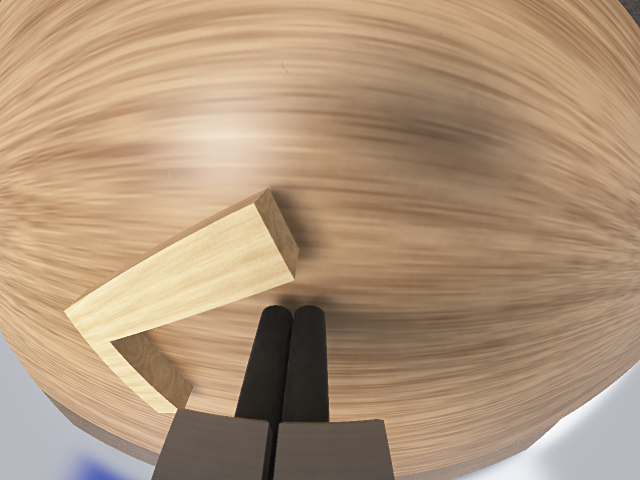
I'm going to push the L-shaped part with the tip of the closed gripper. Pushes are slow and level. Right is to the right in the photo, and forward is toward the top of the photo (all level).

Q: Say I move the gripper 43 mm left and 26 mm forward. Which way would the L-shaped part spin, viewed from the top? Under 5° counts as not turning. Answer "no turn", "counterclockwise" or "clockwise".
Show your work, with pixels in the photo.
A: The push goes from (294, 325) to (173, 263).
In the photo, it goes mostly left.
The center of mass is at (144, 321).
The push's line passes above the center of mass.
Pushing left, above the center of mass, turns it counterclockwise.
Answer: counterclockwise
